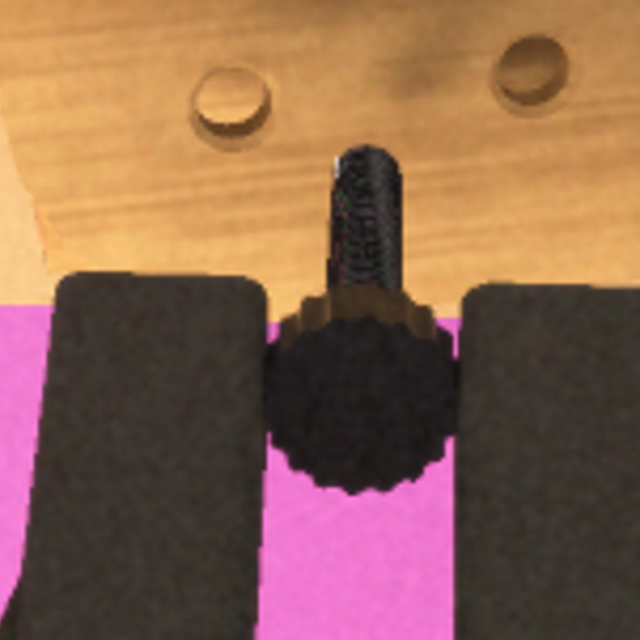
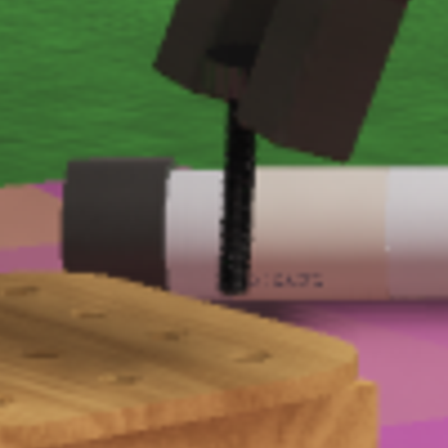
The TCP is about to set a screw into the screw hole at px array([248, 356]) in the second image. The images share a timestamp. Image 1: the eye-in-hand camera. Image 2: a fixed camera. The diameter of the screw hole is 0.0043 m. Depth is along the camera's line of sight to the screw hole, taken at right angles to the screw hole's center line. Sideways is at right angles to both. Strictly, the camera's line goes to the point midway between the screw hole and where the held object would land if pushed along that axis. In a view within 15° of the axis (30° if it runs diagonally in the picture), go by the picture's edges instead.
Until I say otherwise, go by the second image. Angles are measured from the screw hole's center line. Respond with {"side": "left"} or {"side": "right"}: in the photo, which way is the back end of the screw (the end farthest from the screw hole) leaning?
{"side": "right"}

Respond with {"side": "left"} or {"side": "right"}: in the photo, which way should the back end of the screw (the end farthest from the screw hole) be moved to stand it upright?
{"side": "left"}

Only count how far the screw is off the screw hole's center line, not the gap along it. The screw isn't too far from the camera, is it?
Yes, it is.

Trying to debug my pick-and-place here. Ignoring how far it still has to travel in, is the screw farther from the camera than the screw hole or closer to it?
Farther

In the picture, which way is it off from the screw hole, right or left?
left

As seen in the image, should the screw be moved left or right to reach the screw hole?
Right

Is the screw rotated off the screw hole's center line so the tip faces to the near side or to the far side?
Far side
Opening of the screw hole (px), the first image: [235, 107]
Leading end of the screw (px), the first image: [367, 176]
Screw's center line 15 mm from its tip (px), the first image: [364, 285]
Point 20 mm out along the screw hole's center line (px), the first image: [291, 252]
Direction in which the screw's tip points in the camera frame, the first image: [0.01, -0.43, 0.90]
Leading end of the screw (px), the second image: [232, 290]
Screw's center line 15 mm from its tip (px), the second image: [239, 171]
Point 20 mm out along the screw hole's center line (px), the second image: [244, 188]
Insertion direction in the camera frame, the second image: [0.02, 0.99, 0.11]
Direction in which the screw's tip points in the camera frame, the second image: [-0.07, 0.96, 0.28]
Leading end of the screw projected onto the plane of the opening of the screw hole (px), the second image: [234, 345]
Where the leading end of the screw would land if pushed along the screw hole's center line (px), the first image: [346, 130]
